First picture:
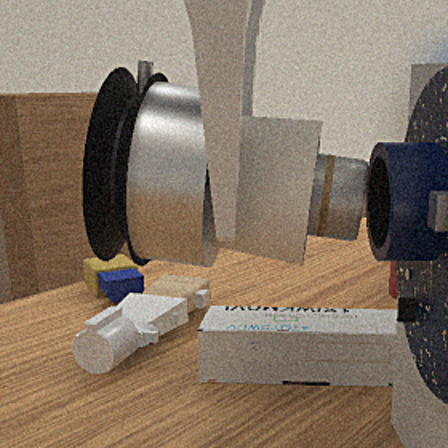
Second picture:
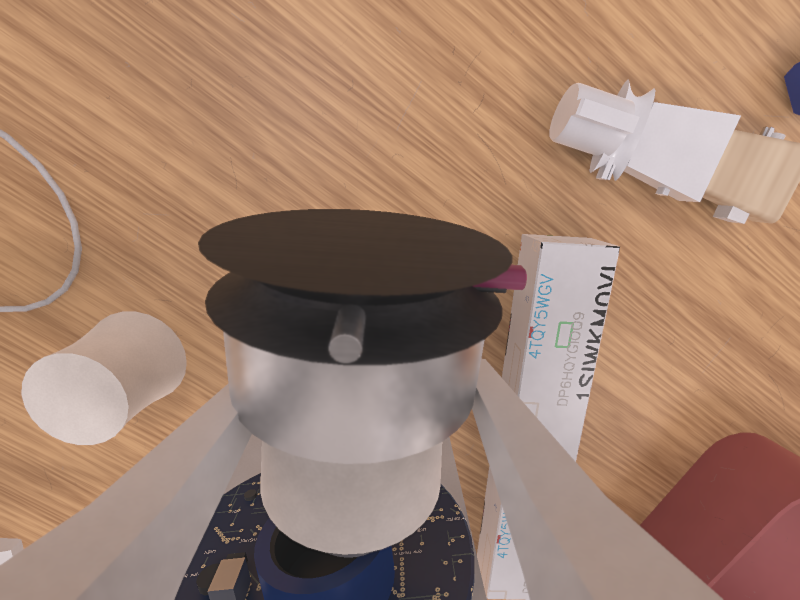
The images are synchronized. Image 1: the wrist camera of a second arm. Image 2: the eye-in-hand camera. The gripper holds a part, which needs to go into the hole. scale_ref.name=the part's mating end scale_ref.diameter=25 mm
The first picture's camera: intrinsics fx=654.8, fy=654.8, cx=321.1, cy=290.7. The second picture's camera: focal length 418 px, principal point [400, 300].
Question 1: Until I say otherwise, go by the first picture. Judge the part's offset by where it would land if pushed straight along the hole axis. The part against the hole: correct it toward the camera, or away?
toward the camera
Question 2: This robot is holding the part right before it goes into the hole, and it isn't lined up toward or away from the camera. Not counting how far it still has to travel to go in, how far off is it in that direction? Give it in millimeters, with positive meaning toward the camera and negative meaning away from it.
-8.0 mm
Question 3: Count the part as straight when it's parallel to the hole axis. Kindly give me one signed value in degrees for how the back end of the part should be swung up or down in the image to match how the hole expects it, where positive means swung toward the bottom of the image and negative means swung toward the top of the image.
+9°
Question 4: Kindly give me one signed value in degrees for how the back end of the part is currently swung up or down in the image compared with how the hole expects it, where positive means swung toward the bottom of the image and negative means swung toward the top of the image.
-9°
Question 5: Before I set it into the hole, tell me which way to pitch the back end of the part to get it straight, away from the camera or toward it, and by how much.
Toward the camera by 9°
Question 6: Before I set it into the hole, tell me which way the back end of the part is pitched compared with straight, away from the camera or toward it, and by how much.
Away from the camera by 9°
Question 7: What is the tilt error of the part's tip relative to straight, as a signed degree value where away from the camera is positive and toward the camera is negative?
-9°
